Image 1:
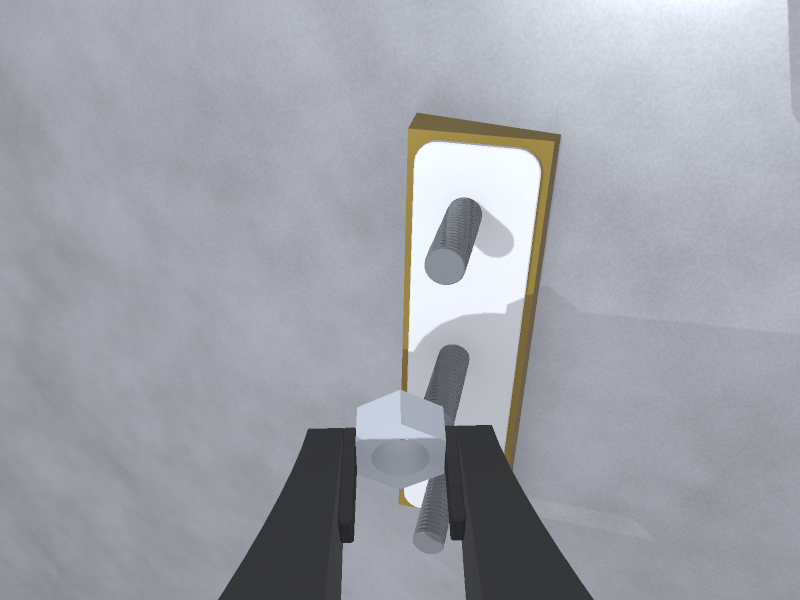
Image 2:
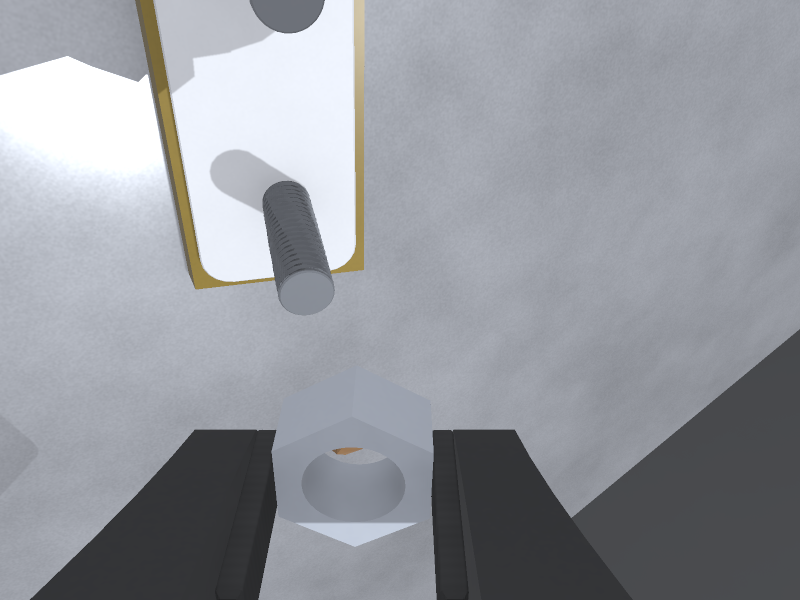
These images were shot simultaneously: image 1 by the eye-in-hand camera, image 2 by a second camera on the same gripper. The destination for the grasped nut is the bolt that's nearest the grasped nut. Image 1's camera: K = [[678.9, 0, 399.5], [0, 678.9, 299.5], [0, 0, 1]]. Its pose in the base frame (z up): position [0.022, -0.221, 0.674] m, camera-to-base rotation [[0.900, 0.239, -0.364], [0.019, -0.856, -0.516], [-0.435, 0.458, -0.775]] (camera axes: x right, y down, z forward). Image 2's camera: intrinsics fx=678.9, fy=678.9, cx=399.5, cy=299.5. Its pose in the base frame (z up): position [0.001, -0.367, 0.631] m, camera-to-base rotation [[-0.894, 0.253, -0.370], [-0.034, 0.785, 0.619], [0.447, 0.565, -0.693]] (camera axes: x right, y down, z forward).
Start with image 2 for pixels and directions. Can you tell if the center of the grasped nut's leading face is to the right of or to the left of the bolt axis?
Right
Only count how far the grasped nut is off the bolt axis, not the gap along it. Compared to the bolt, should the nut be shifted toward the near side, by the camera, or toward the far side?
Toward the far side, 11.8 mm.
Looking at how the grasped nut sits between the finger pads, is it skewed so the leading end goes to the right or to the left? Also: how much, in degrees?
0 deg
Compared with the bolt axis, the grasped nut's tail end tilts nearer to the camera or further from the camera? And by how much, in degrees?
Nearer, 10 deg
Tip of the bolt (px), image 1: [444, 267]
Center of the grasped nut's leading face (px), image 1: [399, 422]
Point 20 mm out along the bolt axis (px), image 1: [427, 311]
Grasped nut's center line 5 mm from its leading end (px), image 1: [400, 443]
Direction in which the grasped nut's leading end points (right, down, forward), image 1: [-0.01, -0.62, 0.78]
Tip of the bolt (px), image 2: [307, 294]
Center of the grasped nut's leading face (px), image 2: [357, 429]
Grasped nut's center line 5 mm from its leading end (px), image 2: [355, 461]
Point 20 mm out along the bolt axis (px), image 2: [325, 375]
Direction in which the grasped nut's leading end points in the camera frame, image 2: [0.00, -0.51, 0.86]
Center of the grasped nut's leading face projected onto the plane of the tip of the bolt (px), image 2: [307, 234]
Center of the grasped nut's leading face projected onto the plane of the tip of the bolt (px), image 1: [438, 311]
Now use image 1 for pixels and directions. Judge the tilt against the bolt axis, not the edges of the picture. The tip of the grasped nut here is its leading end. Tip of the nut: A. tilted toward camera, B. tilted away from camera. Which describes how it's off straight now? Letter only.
A
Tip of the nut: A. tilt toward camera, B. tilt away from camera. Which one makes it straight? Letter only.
B
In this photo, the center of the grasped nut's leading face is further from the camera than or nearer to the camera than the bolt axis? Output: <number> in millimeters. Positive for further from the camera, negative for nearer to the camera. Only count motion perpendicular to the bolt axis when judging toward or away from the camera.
11.8
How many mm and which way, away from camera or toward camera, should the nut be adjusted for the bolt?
11.8 mm toward the camera.
